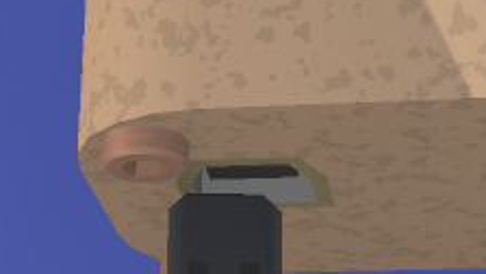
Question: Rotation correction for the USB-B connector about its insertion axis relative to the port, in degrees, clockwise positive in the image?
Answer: -8.3
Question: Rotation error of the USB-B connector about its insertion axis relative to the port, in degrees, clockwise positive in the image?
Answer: +8.3
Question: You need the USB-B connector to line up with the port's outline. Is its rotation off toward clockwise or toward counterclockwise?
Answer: It's off toward clockwise.
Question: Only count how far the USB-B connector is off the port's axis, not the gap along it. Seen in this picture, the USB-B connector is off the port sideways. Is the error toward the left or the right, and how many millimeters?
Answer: Toward the left, 2.0 mm
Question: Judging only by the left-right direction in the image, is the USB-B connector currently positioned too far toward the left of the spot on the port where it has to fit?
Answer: Yes
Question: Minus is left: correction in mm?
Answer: 2.0 mm
